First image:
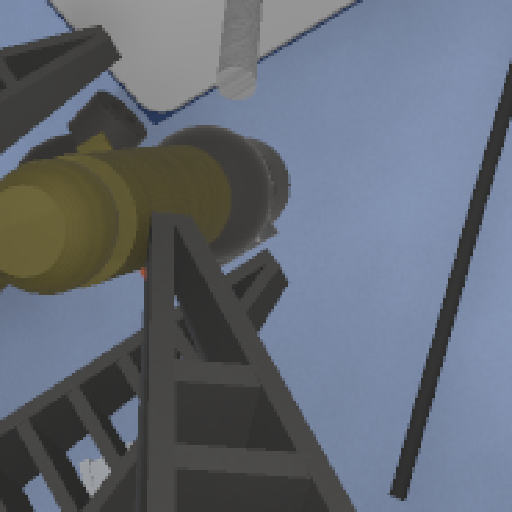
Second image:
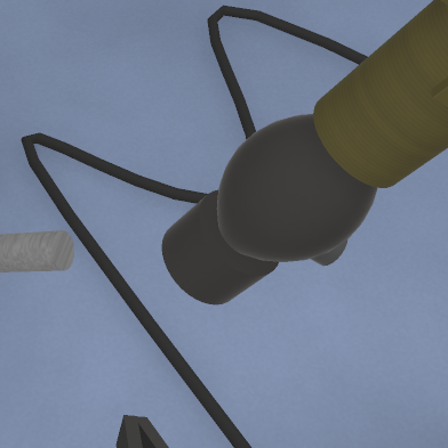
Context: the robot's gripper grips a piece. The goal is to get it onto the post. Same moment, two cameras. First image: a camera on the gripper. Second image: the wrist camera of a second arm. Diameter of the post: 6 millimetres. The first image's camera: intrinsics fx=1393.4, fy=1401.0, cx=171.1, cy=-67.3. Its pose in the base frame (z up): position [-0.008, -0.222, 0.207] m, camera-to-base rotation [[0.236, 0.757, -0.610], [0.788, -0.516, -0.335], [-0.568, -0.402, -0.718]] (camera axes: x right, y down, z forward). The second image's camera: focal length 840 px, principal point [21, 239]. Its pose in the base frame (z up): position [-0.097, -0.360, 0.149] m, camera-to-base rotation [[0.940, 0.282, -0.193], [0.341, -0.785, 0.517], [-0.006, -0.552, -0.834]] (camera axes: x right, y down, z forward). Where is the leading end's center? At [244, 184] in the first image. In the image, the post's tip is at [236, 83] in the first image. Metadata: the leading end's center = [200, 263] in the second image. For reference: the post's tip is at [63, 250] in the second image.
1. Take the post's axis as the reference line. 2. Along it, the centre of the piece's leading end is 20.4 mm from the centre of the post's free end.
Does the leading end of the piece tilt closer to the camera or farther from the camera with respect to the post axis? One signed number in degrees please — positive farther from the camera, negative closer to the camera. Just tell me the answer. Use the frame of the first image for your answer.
32
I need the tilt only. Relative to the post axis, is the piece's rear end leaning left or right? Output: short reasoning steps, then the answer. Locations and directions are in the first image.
Leading end at [244, 184]
50 mm back along its center line: [119, 211]
If it were straight, that would be at [222, 472]
The difference has a component of 123.8 px left
At about 9.65 px/mm, that's 123.8 / 9.65 = 12.8 mm
Its rear end leans asin(12.8 / 50) = 15° that way, so its leading end points right
Answer: left
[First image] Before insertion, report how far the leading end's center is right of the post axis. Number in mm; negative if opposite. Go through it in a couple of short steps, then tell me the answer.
Leading end at [244, 184], post at [236, 83]
Gap along the axis ≈ 20.4 mm
Pushed straight on, it lands at [250, 102]
Its miss has a component of 16.3 px right
Scale that way ≈ 6.71 px/mm
Offset = 16.3 / 6.71 = 2.4 mm
Answer: 2.4
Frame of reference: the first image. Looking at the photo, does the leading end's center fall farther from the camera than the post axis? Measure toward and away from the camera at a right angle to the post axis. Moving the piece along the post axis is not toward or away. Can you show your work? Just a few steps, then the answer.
The first image: leading end at [244, 184], post at [236, 83]
The second image: leading end at [200, 263], post at [63, 250]
Let g be the gap along the axis, d the offset away from the first image's camera, and s the offset to the right in the first image
s ≈ 2.4 mm
In the first image it looks 13.5 mm out along the axis: 0.53 g + 0.85 d - 0.01 s = 13.5
In the second image it looks 18.5 mm out along the axis: 0.83 g + 0.1 d + 0.55 s = 18.5
Solving: g = 20.3 mm, d = 3.2 mm
Answer: yes
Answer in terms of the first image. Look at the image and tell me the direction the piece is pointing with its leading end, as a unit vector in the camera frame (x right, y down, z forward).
[0.31, 0.12, 0.94]
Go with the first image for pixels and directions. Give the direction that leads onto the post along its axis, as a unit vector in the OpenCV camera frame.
[0.09, -0.44, 0.89]
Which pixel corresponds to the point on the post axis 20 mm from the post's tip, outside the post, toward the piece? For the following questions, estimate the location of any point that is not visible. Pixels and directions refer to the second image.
[187, 244]
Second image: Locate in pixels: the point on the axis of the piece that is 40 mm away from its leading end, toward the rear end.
[436, 79]
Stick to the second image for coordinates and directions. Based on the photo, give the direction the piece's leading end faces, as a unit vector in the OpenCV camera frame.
[-0.43, 0.48, 0.76]
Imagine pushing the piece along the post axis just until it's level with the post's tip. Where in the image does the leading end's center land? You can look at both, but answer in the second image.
[75, 267]
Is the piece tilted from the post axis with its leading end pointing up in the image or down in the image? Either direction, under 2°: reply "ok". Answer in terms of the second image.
down
